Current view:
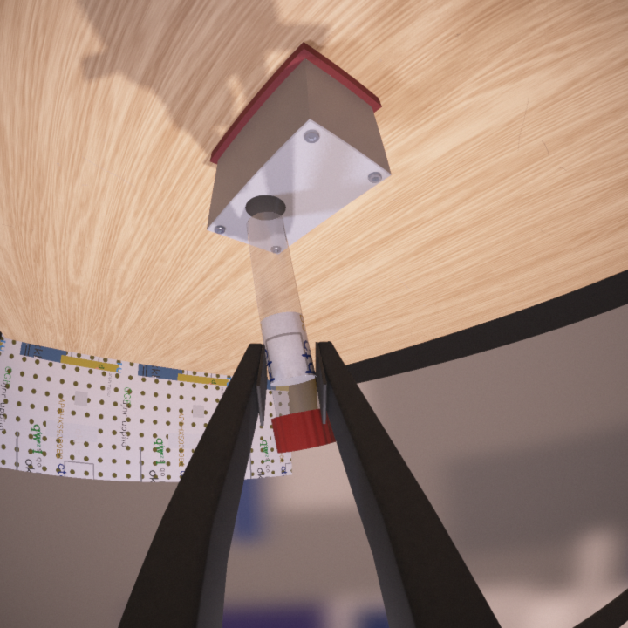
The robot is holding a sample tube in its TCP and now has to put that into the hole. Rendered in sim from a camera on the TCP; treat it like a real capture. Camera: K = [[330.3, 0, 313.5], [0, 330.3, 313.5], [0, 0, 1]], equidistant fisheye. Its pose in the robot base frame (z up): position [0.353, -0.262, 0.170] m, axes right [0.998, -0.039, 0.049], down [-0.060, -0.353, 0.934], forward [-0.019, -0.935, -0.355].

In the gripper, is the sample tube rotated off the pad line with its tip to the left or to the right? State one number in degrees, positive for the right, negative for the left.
-9
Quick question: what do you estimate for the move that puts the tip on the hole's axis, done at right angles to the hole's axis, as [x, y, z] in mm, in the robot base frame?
[0.3, 1.0, 0.0]
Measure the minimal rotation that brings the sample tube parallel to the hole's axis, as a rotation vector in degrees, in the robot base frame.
[-1, -9, 0]
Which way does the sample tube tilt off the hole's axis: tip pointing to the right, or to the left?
left
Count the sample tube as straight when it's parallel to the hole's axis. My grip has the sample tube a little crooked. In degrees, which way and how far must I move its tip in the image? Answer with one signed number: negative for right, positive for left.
-9°
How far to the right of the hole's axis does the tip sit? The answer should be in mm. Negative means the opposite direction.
-0.1
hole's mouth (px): [265, 208]
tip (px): [264, 222]
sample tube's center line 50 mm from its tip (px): [281, 318]
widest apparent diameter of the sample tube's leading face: 34 px
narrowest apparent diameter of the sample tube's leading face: 20 px
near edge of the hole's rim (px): [266, 194]
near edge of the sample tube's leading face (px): [265, 211]
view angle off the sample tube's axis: 53 degrees
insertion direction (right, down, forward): [-0.05, -0.93, 0.35]
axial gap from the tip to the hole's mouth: 8.0 mm
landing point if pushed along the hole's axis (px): [265, 209]
